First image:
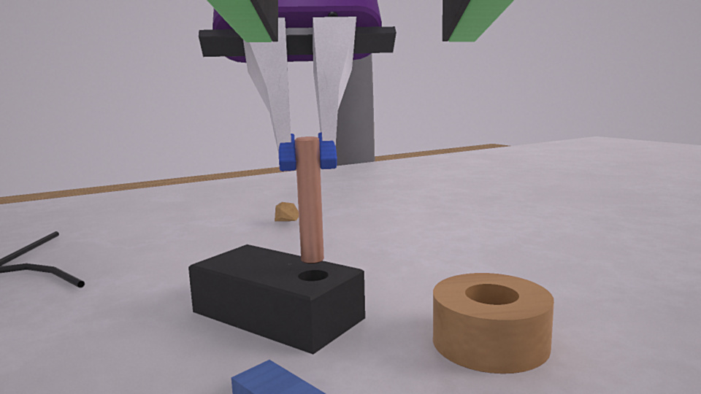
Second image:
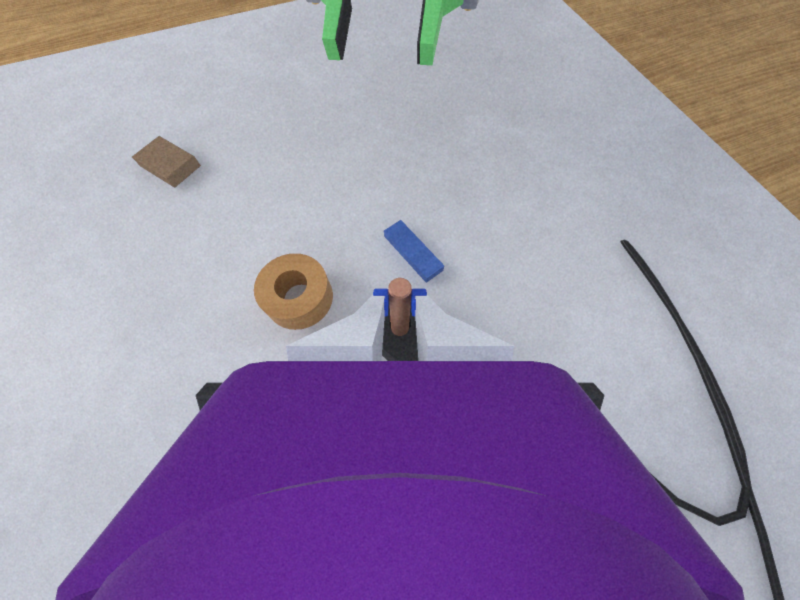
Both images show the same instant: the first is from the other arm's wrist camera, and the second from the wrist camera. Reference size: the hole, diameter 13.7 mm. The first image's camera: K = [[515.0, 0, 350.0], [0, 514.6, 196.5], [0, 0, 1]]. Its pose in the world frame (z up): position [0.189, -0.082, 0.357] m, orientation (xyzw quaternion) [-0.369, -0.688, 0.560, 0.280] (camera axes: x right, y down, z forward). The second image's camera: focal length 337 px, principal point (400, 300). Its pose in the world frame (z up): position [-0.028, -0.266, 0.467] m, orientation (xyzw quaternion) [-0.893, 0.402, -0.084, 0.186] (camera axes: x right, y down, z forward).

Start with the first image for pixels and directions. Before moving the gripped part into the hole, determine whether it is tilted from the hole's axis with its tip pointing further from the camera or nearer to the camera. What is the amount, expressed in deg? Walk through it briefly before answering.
If it were straight, the gripped part would be seen about 71° from end-on
It's seen about 71° from end-on
Its tail end leans 71 - 71 = 0°
=> 0°

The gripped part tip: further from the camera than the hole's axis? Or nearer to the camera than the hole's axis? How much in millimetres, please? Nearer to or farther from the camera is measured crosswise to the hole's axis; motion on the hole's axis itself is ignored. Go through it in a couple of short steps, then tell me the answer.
The first image: tip at (312, 260), hole at (313, 275)
The second image: tip at (399, 327), hole at (400, 322)
Let g be the gap along the axis, d the offset away from the first image's camera, and s the offset to the right in the first image
s ≈ 0.0 mm
In the first image it looks 6.7 mm out along the axis: 0.93 g + 0.36 d = 6.7
In the second image it looks -2.9 mm out along the axis: 0.34 g - 0.94 d + 0.02 s = -2.9
Solving: g = 5.3 mm, d = 5.0 mm
=> 5.0 mm further
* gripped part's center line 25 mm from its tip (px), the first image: (310, 206)
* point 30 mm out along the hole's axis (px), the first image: (310, 209)
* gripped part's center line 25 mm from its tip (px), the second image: (399, 312)
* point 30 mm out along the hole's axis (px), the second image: (400, 303)
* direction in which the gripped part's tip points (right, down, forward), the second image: [0.00, 0.40, 0.92]
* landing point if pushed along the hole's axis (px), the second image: (399, 330)
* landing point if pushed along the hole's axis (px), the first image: (313, 271)
